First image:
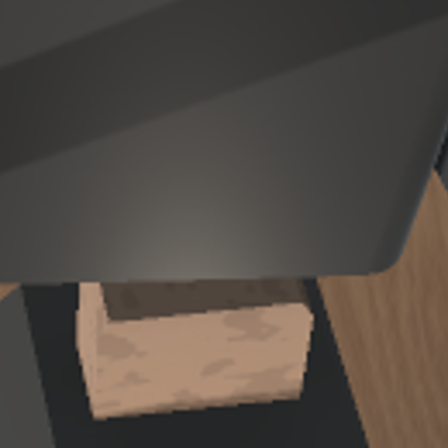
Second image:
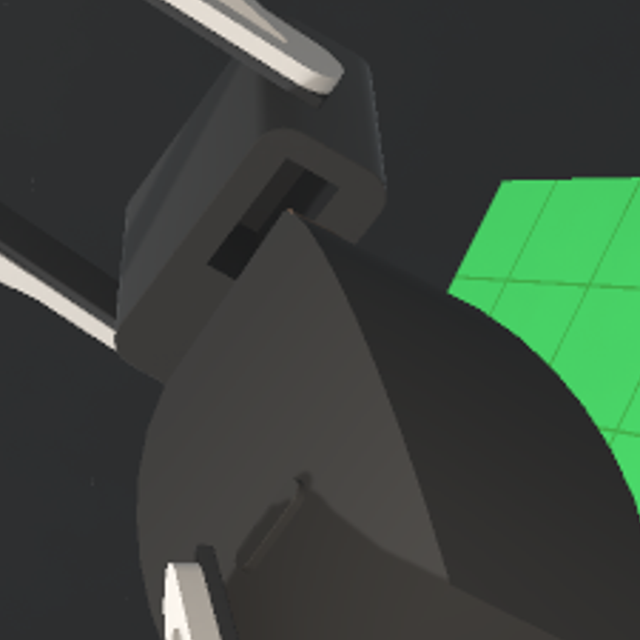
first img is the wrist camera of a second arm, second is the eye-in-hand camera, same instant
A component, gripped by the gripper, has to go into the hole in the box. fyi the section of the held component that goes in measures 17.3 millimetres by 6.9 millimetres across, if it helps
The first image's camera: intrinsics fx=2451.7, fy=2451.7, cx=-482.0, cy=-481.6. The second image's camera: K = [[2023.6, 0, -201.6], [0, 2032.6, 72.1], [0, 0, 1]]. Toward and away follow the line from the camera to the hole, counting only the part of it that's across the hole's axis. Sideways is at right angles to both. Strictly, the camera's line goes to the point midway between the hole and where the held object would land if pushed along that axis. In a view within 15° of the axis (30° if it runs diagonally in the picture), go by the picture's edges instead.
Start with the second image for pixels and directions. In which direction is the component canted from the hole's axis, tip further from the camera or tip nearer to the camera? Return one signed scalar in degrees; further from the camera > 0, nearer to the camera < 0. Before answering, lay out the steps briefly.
Tip at (272,274)
50 mm back along its center line: (368,510)
If it were straight, that would be at (280,541)
The difference has a component of 26.9 px nearer to the camera
At about 8.44 px/mm, that's 26.9 / 8.44 = 3.2 mm
Its tail end leans asin(3.2 / 50) = 4° that way, so its tip points further from the camera
Answer: 4

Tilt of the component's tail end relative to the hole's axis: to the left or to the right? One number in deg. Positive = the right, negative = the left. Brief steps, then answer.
Tip at (272,274)
50 mm back along its center line: (368,510)
If it were straight, that would be at (280,541)
The difference has a component of 88.2 px to the right
At about 10.69 px/mm, that's 88.2 / 10.69 = 8.3 mm
Its tail end leans asin(8.3 / 50) = 10° that way, so its tip points to the left
Answer: 10

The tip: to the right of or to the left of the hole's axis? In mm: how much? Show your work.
Tip at (272,274), hole at (272,226)
Gap along the axis ≈ 11.0 mm
Pushed straight in, it lands at (271,228)
Its miss has a component of 0.6 px to the left
Scale that way ≈ 8.29 px/mm
Offset = 0.6 / 8.29 = 0.1 mm
Answer: left, 0.1 mm
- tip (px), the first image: (196,278)
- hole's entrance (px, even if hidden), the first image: (224,193)
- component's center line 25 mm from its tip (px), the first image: (181,424)
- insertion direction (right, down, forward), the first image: [0.01, -0.80, -0.60]
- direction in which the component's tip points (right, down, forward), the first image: [-0.13, -0.73, -0.67]
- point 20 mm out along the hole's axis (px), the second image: (274,313)
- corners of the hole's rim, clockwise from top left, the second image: (286,157), (340,187), (257,293), (206,264)
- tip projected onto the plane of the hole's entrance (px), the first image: (220,192)

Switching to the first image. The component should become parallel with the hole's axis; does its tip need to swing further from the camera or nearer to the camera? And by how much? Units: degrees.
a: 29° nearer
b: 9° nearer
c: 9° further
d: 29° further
c

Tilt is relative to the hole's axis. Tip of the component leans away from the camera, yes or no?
No
